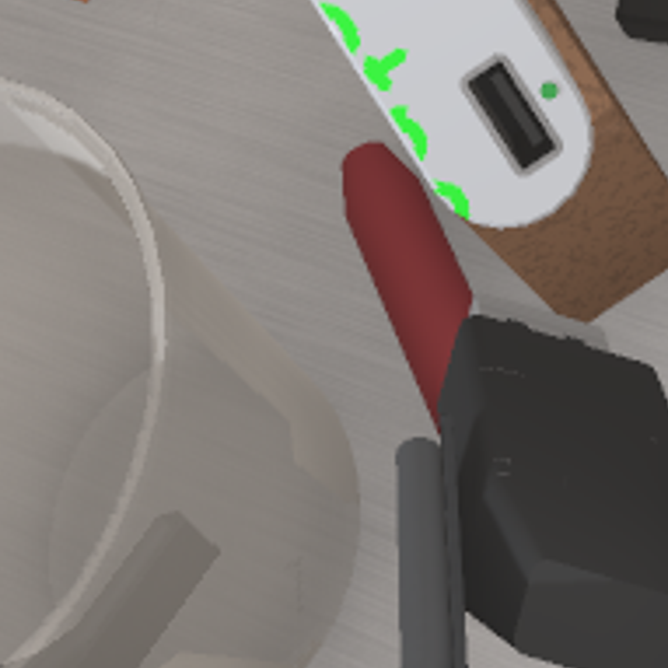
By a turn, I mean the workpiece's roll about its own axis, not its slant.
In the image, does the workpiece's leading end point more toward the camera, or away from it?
away

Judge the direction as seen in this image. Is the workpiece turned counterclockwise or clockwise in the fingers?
clockwise

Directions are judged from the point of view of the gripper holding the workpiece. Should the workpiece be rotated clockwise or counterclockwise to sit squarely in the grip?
counterclockwise
